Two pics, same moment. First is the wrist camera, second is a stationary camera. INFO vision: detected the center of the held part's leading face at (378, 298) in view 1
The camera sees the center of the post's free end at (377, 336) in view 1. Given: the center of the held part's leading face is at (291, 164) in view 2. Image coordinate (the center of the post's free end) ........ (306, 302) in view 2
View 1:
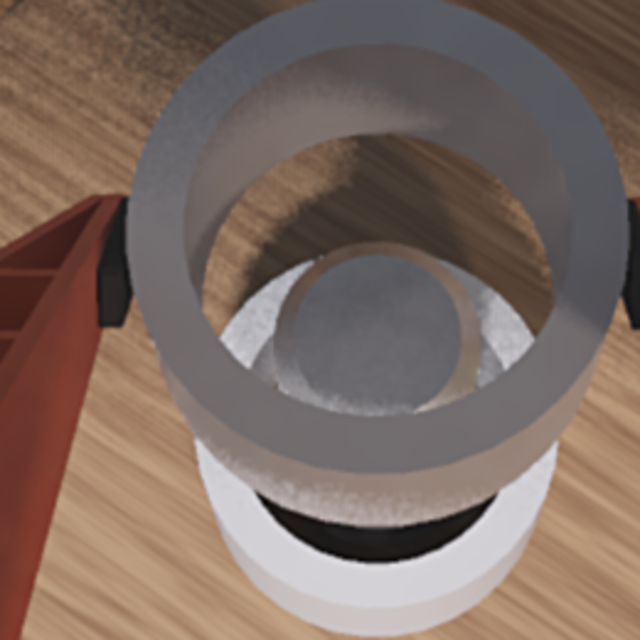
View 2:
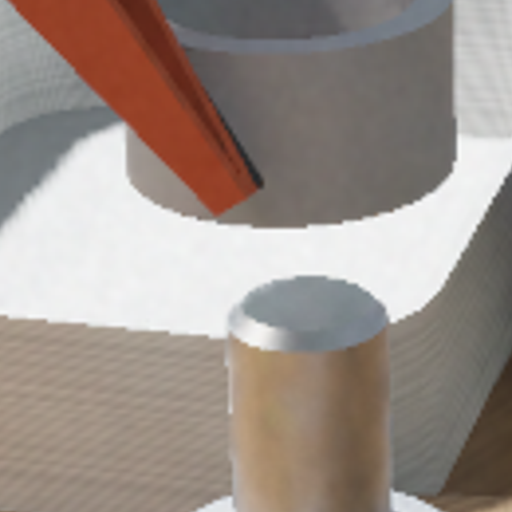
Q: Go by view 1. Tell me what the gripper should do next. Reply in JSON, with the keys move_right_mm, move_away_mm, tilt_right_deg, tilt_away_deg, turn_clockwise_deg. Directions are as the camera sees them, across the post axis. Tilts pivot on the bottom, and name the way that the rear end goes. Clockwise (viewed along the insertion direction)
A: {"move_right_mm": 0.0, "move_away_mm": 1.5, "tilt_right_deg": 0, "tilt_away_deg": 0, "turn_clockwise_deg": 0}
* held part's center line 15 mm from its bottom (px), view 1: (377, 248)
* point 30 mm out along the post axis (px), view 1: (378, 241)
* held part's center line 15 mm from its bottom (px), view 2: (287, 48)
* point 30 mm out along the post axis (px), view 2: (299, 75)
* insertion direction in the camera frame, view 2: [0.03, 0.92, 0.40]
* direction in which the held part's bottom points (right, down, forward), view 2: [0.04, 0.92, 0.39]
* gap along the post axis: 18.2 mm
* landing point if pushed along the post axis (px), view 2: (295, 300)
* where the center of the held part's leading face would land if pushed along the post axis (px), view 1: (377, 351)
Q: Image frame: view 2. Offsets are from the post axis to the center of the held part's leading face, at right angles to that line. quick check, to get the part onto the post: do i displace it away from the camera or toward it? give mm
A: toward the camera, 0.7 mm
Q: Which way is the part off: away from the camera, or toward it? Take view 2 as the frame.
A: away
